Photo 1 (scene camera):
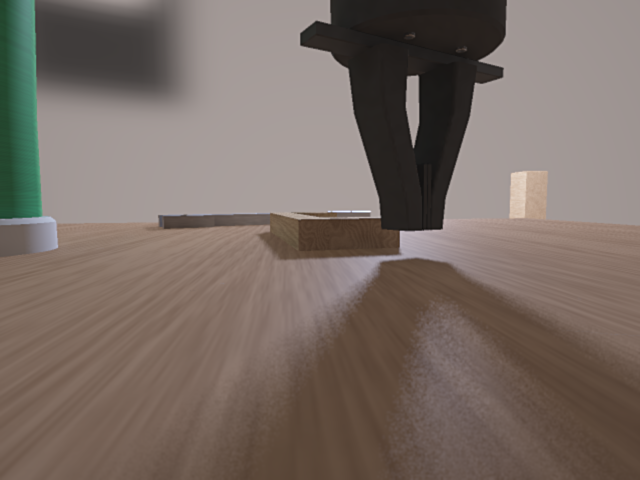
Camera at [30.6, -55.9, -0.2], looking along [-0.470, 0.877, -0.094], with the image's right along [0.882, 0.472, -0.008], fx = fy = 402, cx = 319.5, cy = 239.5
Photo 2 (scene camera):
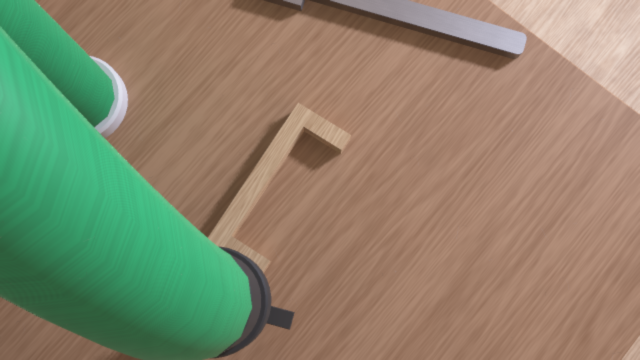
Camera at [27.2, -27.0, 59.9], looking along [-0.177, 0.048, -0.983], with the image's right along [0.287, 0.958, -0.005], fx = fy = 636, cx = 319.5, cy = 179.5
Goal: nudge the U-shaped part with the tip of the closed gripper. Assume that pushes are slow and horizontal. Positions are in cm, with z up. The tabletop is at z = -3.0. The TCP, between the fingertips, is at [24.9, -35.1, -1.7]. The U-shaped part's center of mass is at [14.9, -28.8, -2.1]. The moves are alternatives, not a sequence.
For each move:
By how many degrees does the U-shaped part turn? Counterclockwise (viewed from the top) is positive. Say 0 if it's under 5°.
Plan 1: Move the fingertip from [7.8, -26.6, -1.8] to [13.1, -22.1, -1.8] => -30
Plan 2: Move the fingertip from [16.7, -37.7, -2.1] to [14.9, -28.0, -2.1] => 17
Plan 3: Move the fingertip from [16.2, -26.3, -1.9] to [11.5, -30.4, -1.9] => 17
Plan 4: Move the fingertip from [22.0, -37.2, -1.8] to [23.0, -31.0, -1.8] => 18
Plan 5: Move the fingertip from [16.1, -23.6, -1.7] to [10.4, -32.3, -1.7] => 36
